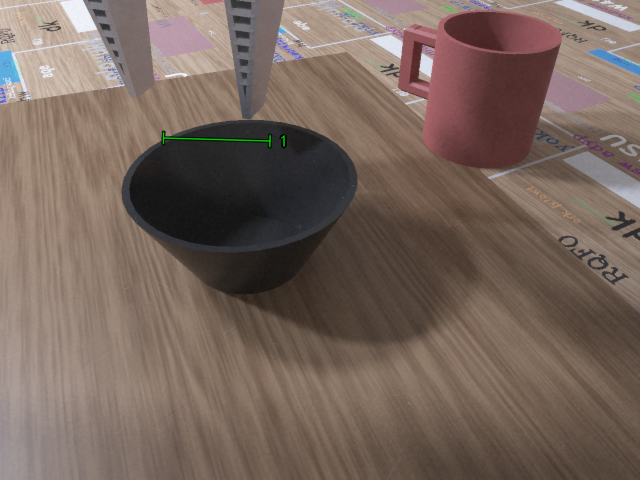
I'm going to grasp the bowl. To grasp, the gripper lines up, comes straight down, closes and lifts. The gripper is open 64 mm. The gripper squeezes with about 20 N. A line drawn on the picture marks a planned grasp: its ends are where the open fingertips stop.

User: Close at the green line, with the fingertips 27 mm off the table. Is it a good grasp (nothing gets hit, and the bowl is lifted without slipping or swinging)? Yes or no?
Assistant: No
